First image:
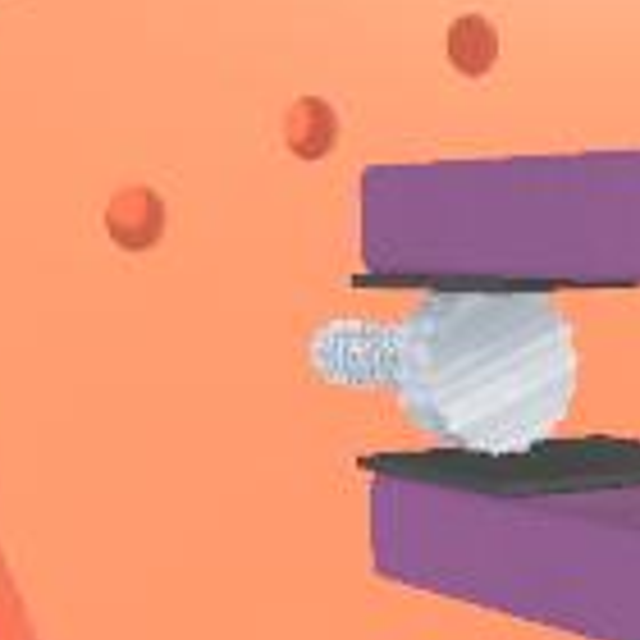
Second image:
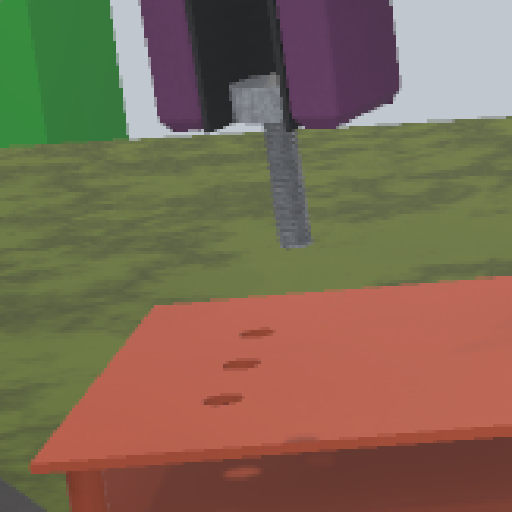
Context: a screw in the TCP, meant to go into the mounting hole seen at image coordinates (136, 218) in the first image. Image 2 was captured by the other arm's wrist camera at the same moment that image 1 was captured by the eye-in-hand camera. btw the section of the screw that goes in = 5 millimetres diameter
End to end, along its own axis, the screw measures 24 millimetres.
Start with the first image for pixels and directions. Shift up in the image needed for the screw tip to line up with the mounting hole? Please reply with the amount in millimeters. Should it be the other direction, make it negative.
10.7
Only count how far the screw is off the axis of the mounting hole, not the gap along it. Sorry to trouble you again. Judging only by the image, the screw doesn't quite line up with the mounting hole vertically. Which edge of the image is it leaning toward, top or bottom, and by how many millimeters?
Bottom, 10.7 mm
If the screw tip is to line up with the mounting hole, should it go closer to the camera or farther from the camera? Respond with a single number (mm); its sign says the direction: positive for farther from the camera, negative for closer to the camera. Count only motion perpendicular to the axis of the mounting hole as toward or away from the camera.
-7.2
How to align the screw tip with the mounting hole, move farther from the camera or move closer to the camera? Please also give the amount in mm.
Closer, 7.2 mm
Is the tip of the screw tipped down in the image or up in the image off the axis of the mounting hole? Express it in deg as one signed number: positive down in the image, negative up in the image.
0
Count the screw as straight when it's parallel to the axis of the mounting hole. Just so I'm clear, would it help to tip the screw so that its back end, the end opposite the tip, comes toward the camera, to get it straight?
No
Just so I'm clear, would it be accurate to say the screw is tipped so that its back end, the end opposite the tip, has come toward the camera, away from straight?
Yes
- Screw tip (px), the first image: x=338, y=352
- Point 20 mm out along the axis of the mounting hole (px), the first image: x=251, y=213
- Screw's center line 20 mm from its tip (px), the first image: x=475, y=365
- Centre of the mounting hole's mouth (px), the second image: x=223, y=399
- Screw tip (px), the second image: x=295, y=244
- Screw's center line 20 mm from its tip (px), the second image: x=276, y=106
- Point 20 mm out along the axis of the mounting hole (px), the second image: x=206, y=265
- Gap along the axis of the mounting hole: 21.5 mm
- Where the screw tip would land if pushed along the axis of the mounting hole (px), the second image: x=312, y=389
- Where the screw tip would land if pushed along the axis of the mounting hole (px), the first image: x=207, y=342
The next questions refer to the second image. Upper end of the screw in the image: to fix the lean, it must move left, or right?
right
